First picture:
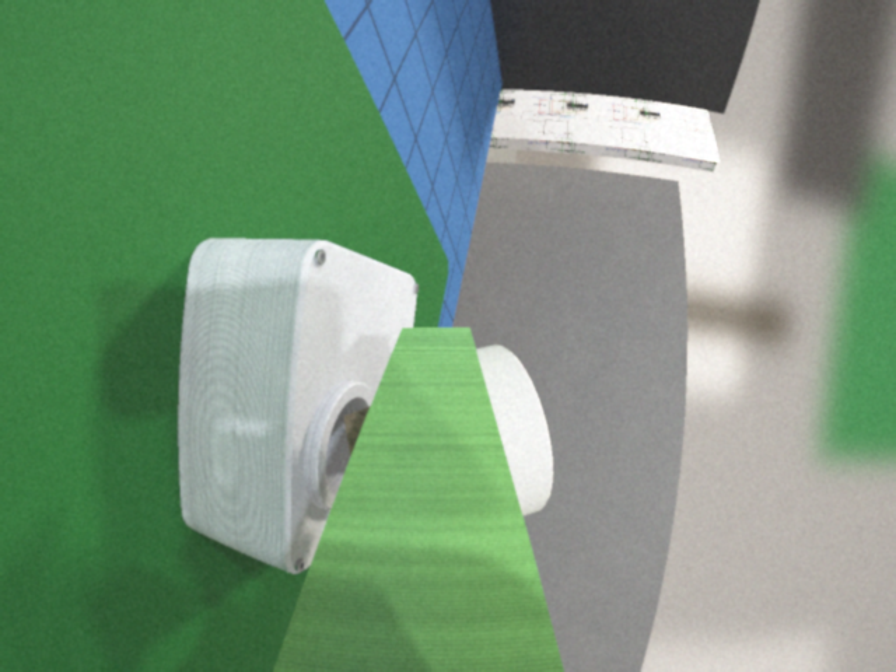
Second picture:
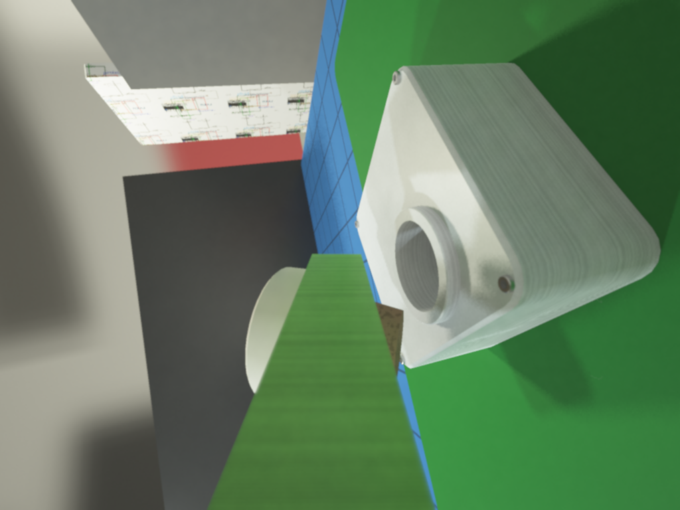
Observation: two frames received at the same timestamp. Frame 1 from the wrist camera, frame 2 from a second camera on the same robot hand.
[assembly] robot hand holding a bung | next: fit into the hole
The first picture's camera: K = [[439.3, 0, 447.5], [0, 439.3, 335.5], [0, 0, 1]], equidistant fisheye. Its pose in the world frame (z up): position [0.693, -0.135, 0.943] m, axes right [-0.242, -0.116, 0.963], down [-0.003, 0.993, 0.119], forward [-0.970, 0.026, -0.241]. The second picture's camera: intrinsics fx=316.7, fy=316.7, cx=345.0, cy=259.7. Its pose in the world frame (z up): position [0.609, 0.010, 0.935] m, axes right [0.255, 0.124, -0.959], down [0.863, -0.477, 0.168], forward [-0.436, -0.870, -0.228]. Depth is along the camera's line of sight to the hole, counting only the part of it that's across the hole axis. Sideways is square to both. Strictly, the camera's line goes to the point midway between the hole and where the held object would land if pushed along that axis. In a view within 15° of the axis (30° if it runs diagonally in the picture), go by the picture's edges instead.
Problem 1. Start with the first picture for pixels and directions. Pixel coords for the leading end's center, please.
(355, 466)
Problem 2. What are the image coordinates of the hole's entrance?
(351, 448)
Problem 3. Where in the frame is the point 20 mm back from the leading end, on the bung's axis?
(430, 449)
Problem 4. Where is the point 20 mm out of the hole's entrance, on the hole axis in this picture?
(408, 460)
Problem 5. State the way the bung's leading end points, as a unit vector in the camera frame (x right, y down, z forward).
[-0.96, 0.19, -0.21]
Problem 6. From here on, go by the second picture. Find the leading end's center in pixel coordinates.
(398, 350)
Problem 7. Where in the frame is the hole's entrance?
(414, 266)
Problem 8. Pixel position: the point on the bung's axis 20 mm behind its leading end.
(342, 340)
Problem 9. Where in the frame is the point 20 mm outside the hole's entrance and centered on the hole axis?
(363, 276)
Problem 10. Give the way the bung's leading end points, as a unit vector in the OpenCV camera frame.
[0.96, 0.10, -0.25]
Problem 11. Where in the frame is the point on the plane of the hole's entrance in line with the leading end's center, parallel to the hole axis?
(436, 340)
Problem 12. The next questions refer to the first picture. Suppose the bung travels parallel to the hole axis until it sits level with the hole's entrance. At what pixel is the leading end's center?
(308, 454)
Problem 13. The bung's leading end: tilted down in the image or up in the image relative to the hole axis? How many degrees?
25° down
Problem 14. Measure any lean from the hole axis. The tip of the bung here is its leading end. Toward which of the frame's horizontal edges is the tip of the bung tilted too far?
Toward the bottom edge
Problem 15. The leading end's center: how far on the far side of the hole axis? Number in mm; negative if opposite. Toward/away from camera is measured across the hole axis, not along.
-27.1
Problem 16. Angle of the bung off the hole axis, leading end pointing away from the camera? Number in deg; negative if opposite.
-20
